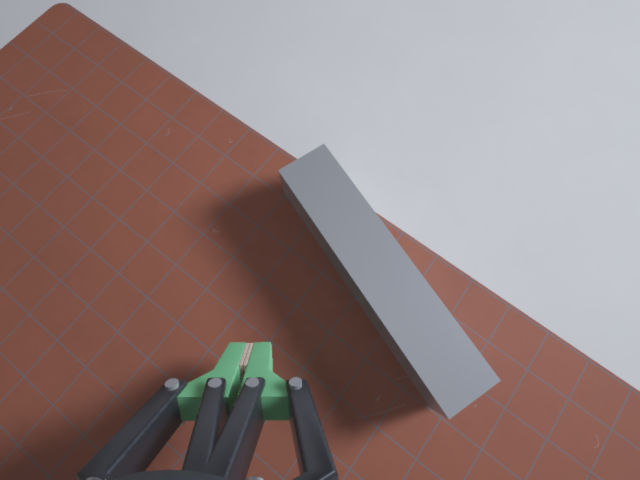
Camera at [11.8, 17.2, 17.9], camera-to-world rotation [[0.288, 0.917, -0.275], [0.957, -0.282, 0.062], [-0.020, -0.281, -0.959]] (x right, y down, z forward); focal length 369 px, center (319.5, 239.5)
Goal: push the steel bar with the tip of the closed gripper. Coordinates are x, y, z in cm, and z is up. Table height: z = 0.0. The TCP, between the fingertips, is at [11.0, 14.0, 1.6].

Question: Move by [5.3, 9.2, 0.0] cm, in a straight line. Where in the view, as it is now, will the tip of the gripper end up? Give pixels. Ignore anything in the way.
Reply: [505, 416]

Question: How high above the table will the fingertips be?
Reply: 1.6 cm

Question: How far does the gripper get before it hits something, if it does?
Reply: About 6.2 cm
